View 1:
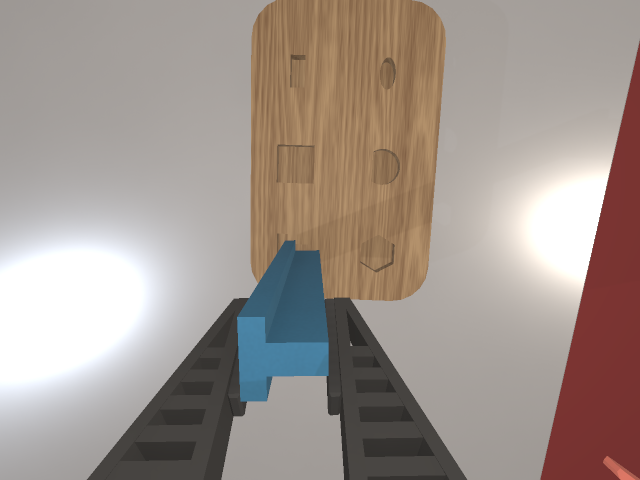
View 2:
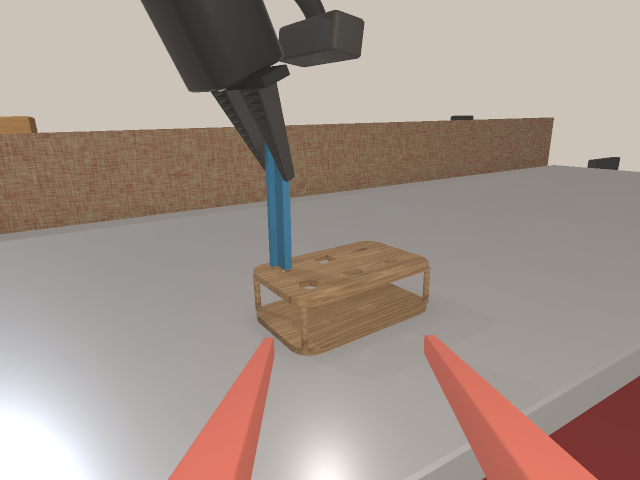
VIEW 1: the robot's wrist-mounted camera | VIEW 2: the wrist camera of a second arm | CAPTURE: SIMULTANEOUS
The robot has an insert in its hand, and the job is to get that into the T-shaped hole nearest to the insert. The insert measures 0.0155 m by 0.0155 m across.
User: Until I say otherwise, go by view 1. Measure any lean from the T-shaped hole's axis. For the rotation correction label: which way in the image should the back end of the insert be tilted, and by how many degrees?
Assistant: Left, 3°
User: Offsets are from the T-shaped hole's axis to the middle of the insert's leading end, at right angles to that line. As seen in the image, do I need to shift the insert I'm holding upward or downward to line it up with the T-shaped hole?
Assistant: upward
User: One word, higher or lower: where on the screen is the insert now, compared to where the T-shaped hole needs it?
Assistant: lower
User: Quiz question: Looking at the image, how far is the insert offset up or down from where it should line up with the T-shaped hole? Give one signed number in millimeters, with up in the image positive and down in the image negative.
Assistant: -2.2 mm
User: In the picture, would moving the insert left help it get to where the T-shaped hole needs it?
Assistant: Yes
